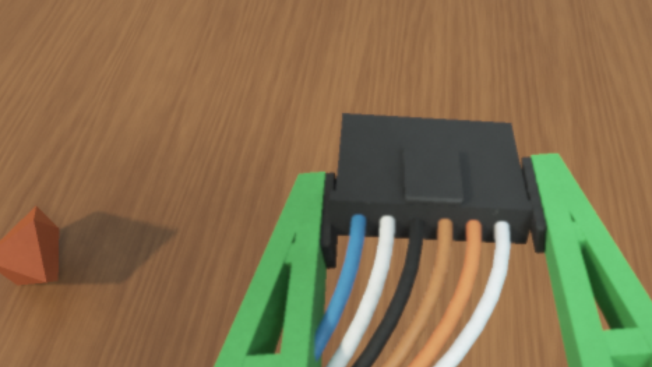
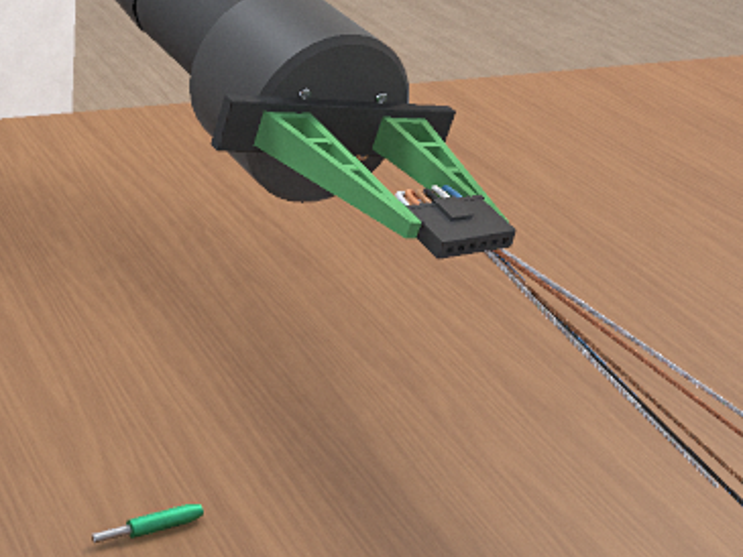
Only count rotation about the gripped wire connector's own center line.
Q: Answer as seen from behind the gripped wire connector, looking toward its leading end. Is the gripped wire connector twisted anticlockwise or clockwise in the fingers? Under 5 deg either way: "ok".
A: clockwise
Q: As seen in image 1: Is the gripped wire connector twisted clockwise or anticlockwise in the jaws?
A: clockwise
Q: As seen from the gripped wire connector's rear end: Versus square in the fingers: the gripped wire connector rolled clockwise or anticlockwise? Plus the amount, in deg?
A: clockwise, 10 deg
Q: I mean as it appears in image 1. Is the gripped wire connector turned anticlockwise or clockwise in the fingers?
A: clockwise
